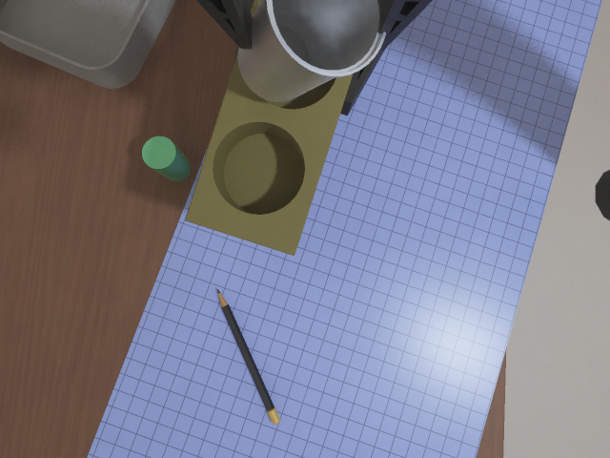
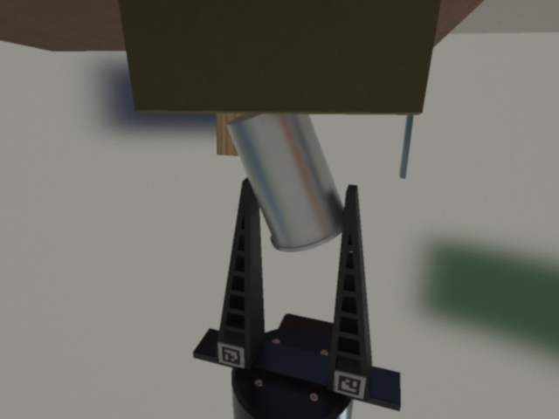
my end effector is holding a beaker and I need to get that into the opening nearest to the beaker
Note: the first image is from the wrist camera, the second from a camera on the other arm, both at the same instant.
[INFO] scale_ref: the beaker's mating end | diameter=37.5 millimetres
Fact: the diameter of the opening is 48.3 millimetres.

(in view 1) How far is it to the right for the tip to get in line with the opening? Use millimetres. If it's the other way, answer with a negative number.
8
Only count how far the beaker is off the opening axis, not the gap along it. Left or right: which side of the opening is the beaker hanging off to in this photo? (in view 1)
left
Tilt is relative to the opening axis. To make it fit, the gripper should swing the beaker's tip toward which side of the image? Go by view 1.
Right
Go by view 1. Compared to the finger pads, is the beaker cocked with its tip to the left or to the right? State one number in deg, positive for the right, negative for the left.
-21
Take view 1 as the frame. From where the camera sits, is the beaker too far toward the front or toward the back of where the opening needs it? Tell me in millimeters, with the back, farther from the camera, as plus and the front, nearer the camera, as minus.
-3 mm
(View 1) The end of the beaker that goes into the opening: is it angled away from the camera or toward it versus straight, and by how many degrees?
Away from the camera, 9°
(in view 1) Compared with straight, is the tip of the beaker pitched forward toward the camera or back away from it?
The tip is pitched back away from the camera.
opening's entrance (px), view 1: [292, 62]
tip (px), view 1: [276, 62]
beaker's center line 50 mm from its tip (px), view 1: [313, 24]
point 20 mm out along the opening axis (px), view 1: [290, 44]
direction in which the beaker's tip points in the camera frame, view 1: [-0.35, -0.12, 0.93]
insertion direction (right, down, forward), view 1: [0.01, -0.02, 1.00]
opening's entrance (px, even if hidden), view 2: [275, 85]
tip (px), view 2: [263, 108]
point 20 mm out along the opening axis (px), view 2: [275, 131]
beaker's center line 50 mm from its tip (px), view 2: [299, 202]
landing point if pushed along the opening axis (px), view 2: [263, 84]
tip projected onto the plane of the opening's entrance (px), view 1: [277, 71]
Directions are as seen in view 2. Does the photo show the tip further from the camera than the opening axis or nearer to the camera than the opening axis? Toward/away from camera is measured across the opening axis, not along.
further
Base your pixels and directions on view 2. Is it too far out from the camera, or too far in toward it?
Too far out from the camera, 7 mm.
